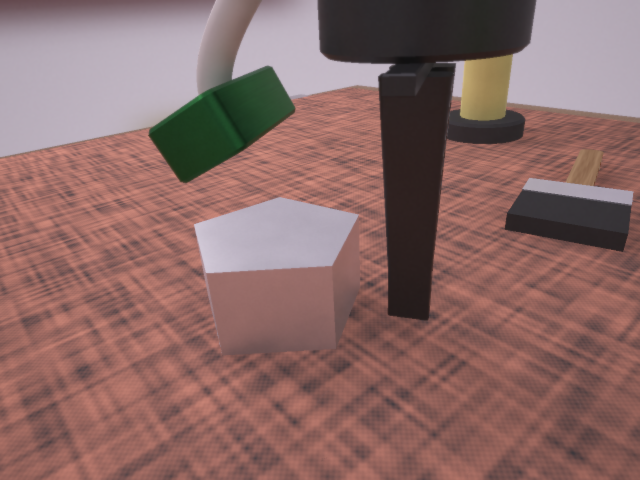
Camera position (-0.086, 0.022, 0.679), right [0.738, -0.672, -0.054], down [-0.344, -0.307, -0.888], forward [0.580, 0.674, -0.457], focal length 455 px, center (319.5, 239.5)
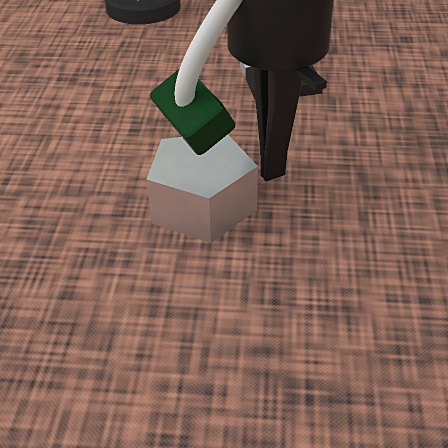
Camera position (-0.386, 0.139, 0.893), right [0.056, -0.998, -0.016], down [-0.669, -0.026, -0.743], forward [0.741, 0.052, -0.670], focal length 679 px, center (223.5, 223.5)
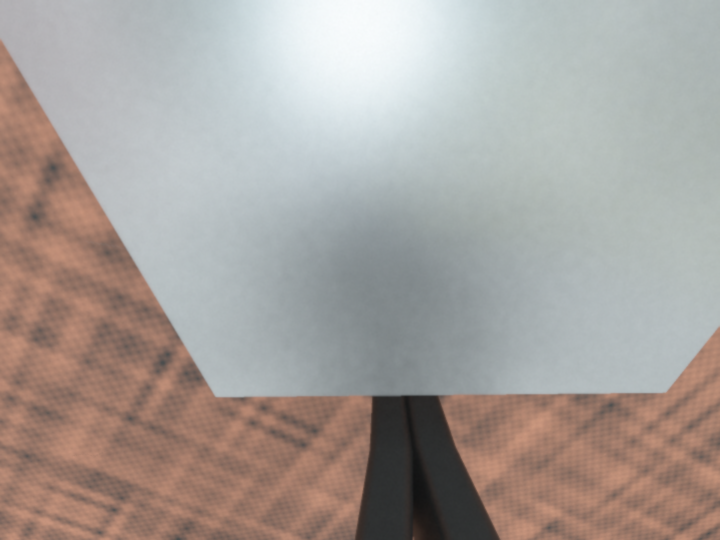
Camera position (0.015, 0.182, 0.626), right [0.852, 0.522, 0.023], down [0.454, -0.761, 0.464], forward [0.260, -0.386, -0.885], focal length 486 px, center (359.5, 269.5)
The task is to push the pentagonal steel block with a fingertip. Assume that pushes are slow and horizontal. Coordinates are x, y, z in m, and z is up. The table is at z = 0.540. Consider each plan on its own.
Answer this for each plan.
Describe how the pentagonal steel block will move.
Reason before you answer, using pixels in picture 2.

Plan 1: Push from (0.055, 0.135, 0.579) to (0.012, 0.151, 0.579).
Center of mass: (201, 184)
Path: (266, 145) to (244, 178)
Looking along the push, its line passes 0.037 m left of the center of mass.
Pushing on the left turns it clockwise.
Answer: It slides, and turns clockwise by about 25° (seen from above).

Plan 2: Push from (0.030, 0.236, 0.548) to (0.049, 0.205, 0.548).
Center of mass: (201, 184)
Path: (139, 193) to (180, 179)
Looking along the push, its line passes 0.030 m left of the center of mass.
Pushing on the left turns it clockwise.
Answer: It slides, and turns clockwise by about 30° (seen from above).

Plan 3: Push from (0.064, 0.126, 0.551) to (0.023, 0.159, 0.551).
Center of mass: (201, 184)
Path: (276, 167) to (233, 198)
Looking along the push, its line passes 0.022 m left of the center of mass.
Pushing on the left turns it clockwise.
Answer: It slides, and turns clockwise by about 15° (seen from above).
